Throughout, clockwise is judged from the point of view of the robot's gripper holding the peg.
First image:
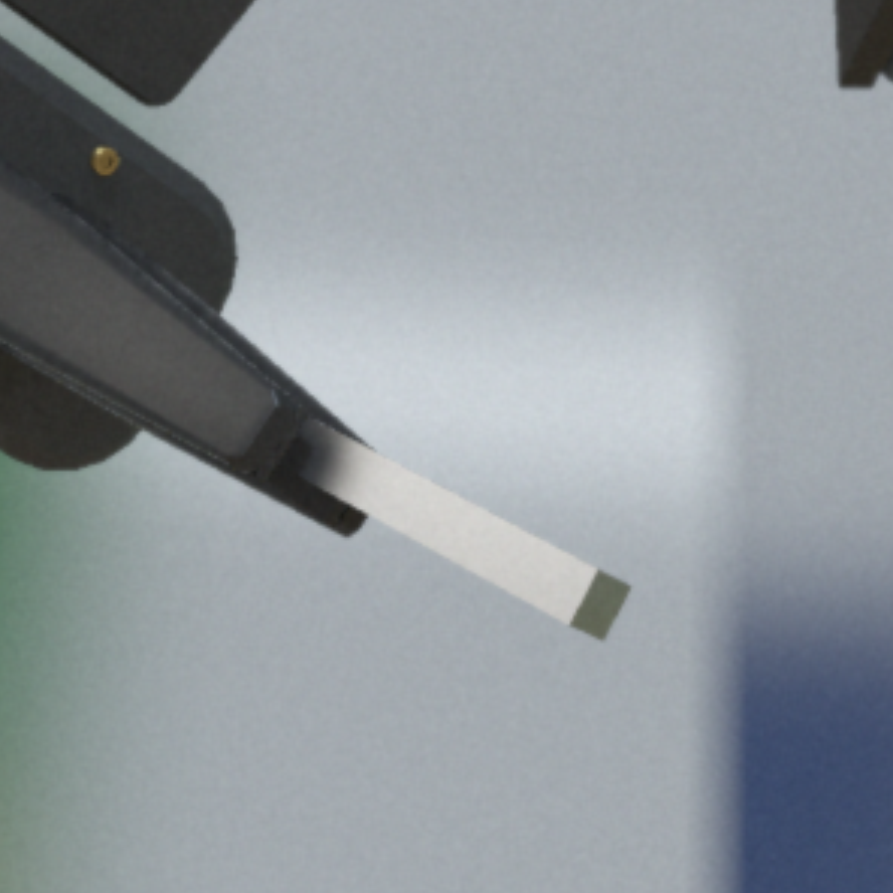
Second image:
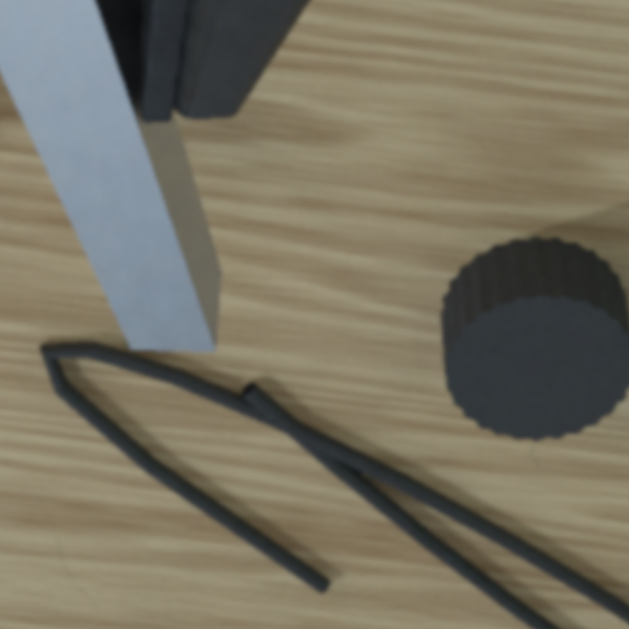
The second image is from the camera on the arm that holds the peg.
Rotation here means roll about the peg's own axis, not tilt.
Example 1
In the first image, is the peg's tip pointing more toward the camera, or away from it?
toward

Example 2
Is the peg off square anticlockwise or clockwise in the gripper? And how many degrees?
6 deg clockwise
